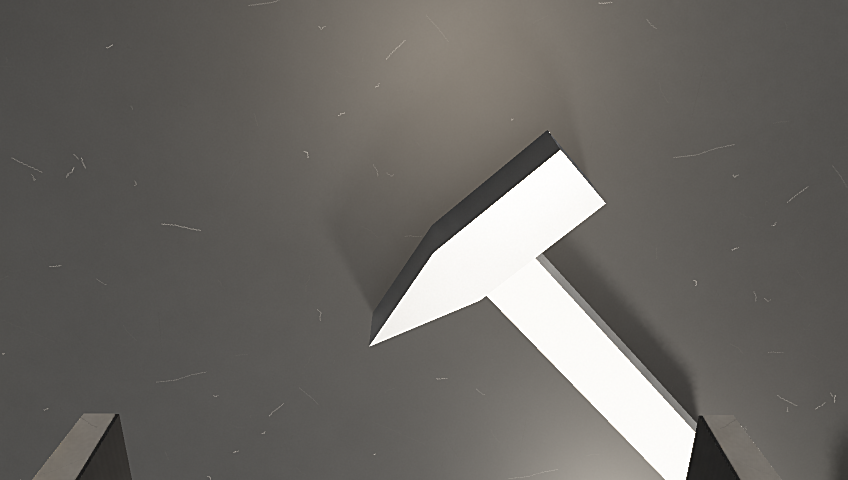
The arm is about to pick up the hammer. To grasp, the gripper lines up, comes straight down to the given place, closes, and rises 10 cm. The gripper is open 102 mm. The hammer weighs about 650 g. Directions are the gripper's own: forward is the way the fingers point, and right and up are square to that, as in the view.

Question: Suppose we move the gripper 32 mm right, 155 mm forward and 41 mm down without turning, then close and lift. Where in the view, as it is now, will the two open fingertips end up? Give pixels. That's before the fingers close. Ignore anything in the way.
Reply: (364, 271) and (616, 273)

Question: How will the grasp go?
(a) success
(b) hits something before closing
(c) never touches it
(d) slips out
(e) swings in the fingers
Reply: c

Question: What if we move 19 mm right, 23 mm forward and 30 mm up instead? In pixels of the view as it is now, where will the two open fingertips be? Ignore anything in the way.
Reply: (246, 244) and (770, 247)

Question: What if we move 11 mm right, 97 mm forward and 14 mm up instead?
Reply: (279, 190) and (621, 192)

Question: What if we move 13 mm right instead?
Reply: (200, 447) and (764, 448)

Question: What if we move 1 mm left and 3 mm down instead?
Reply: (124, 460) and (685, 461)

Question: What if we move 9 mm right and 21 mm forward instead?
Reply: (207, 380) and (698, 381)

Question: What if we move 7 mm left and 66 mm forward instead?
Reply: (191, 281) and (576, 283)

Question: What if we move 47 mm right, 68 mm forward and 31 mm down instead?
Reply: (397, 376) and (751, 377)
